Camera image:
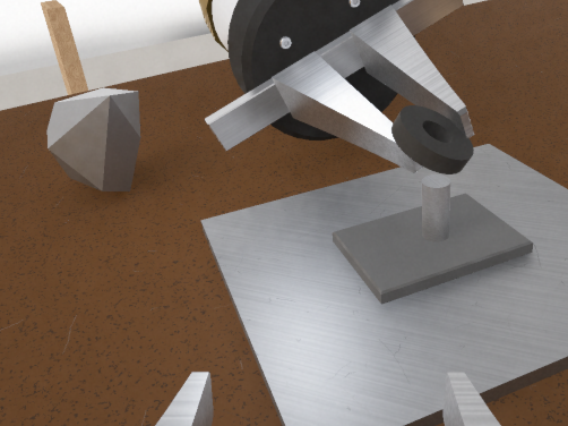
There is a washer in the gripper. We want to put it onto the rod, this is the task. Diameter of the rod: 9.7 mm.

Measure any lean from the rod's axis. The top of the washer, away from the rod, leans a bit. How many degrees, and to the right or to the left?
30° to the right

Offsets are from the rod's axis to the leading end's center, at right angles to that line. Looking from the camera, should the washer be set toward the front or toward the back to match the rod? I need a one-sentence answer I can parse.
It should be set toward the back.

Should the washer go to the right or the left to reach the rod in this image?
The right

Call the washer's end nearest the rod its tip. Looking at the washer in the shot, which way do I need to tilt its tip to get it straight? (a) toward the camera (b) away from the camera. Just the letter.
a

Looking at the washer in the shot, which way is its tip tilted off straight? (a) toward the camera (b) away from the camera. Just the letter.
b
